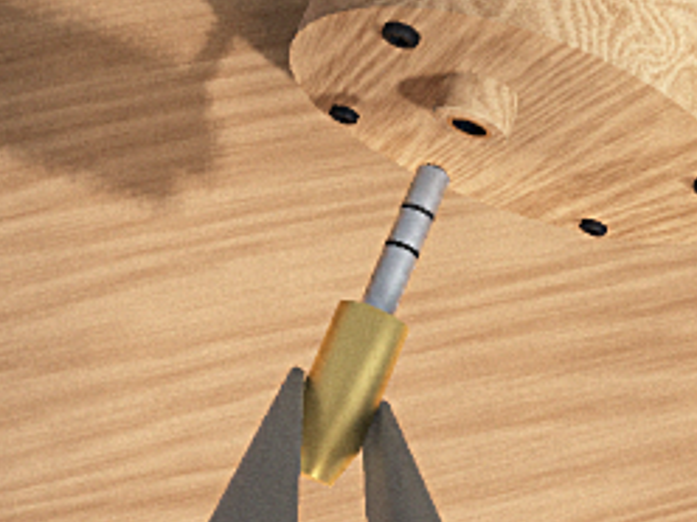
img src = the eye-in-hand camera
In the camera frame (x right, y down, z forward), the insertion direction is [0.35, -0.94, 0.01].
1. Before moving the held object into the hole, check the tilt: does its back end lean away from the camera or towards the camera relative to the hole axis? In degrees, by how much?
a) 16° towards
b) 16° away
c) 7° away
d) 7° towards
d

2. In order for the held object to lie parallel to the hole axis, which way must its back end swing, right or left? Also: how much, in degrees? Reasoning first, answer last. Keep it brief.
Leading end at x=435, y=170
50 mm back along its center line: x=329, y=424
If it were straight, that would be at x=337, y=430
The difference has a component of 9.7 px left
At about 5.86 px/mm, that's 9.7 / 5.86 = 1.7 mm
Its back end leans asin(1.7 / 50) = 2° that way, so its leading end points right
=> right, 2°

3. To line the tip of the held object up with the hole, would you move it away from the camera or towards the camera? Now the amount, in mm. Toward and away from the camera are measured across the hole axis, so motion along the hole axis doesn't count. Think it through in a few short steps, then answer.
Leading end at x=435, y=170, hole at x=469, y=127
Gap along the axis ≈ 10.3 mm
Pushed straight in, it lands at x=454, y=120
Its miss has a component of 1.3 px towards the camera
Scale that way ≈ 1.91 px/mm
Offset = 1.3 / 1.91 = 0.7 mm
=> away, 0.7 mm

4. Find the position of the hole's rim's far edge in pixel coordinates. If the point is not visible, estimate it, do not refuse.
x=466, y=133

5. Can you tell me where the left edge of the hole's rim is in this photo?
x=451, y=121

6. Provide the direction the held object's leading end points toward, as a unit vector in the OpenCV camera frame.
[0.37, -0.92, 0.13]
